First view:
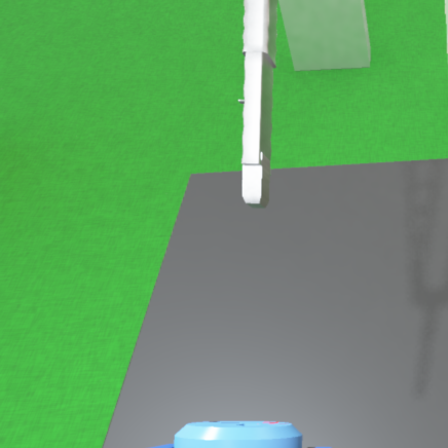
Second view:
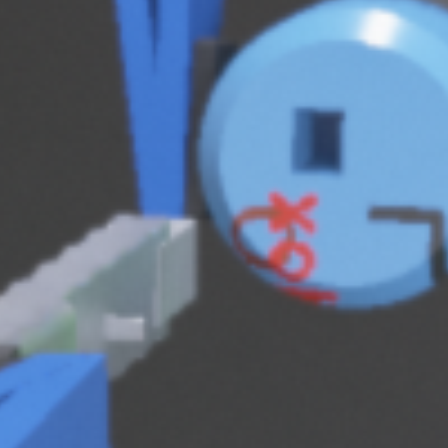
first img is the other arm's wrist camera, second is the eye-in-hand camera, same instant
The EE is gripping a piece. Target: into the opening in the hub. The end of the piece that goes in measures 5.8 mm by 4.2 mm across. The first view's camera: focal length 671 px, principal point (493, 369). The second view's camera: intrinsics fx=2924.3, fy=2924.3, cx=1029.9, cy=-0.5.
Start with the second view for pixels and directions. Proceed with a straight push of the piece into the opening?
Yes. It's lined up and straight, so guide it straight in.
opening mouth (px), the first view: (249, 424)
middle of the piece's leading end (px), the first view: (255, 205)
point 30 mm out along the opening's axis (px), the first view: (252, 295)
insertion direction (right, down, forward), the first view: [-0.02, 1.00, -0.02]
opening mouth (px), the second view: (317, 142)
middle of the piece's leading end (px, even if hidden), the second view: (171, 253)
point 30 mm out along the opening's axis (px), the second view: (239, 201)
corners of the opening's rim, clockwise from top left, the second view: (293, 107), (344, 110), (342, 176), (291, 174)
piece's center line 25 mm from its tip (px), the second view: (72, 328)
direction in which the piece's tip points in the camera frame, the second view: [-0.03, -0.11, 0.99]
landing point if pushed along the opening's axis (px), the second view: (317, 143)
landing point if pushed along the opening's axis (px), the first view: (249, 424)
